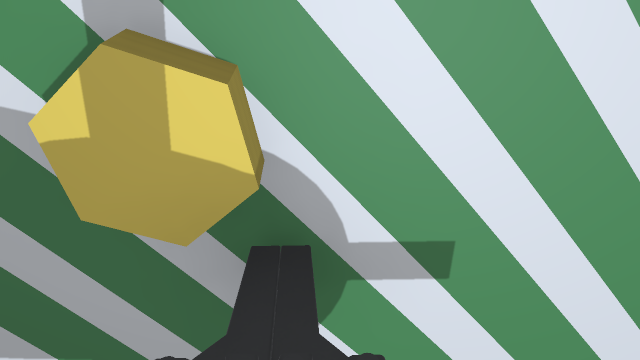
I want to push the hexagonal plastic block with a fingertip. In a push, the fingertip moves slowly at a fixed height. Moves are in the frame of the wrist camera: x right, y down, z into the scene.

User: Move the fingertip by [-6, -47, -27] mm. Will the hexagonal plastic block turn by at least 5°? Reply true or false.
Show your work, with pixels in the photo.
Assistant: The push goes from [282, 274] to [246, 99].
In the photo, it goes mostly up.
The center of mass is at [158, 143]. Projected to the push's height, it's at [161, 138].
The push's line passes right of the center of mass.
Pushing up, right of the center of mass, turns it counterclockwise.
Answer: true

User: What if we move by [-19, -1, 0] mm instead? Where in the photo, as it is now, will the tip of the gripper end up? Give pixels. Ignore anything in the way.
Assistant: [216, 272]

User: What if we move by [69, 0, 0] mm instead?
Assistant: [516, 274]
